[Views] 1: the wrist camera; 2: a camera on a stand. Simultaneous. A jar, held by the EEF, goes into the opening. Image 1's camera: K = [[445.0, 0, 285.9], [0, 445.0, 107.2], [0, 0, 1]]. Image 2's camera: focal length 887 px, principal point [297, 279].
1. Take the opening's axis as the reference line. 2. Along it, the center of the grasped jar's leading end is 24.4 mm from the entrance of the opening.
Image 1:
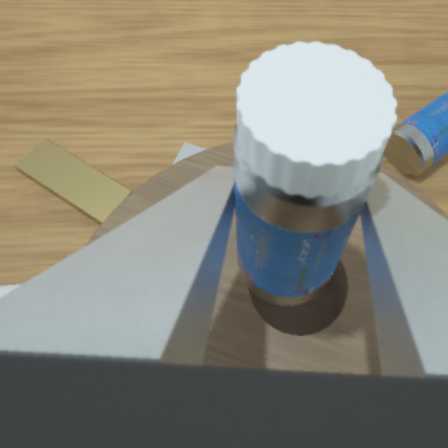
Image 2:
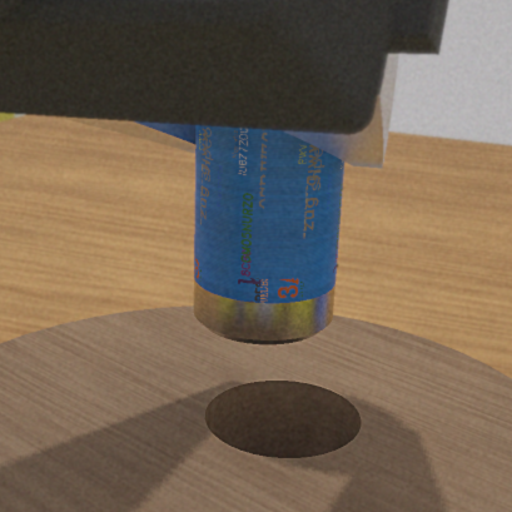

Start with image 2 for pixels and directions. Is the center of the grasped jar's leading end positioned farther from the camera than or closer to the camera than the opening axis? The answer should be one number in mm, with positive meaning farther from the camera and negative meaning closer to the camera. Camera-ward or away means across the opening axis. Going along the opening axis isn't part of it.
+2.9
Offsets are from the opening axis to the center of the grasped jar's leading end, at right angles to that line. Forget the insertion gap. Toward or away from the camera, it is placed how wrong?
Too far away from the camera
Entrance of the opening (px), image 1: [298, 281]
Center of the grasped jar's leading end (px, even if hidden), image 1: [285, 256]
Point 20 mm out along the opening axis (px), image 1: [303, 262]
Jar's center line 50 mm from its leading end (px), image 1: [300, 183]
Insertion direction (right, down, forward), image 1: [-0.07, 0.63, 0.77]
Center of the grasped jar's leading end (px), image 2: [263, 319]
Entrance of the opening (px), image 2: [283, 416]
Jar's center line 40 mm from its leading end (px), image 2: [270, 154]
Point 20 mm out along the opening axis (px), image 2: [287, 342]
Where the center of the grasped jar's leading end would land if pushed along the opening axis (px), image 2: [259, 409]
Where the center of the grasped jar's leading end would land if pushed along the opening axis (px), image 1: [281, 279]
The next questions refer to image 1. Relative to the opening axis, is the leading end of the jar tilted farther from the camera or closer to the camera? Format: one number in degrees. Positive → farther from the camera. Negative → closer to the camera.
0
